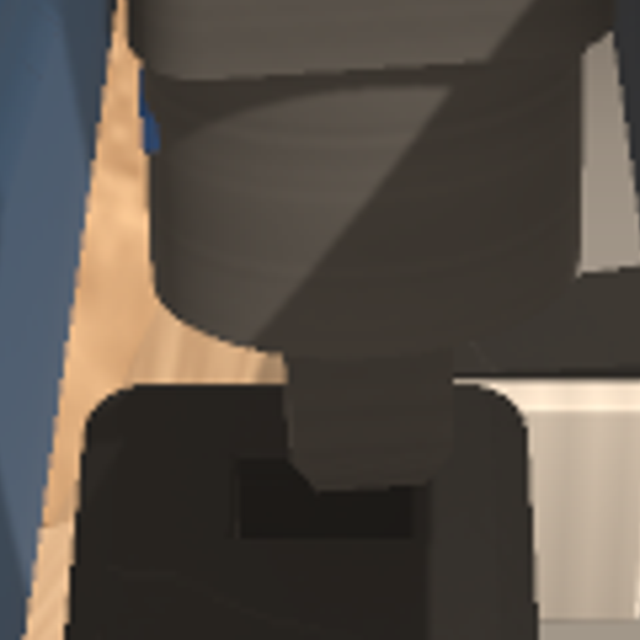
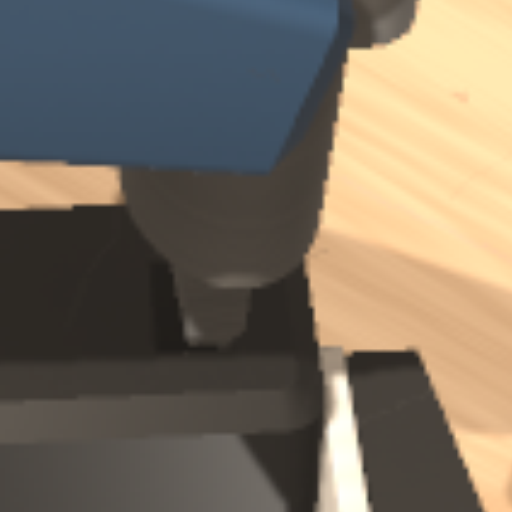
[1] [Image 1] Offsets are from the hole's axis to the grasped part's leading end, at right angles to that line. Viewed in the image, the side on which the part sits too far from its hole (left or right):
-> Right
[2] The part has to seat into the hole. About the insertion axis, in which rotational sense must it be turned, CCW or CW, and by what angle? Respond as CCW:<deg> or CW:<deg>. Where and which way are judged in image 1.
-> CW:5
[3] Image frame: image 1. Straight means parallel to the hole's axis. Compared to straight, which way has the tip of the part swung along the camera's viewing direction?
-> Toward the camera
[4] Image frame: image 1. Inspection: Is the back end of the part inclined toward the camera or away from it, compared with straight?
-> The back end is inclined 4° away from the camera.
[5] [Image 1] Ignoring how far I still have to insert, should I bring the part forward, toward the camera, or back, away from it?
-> I should bring it forward.
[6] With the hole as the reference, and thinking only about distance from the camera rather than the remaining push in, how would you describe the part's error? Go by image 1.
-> Further from the camera than the target
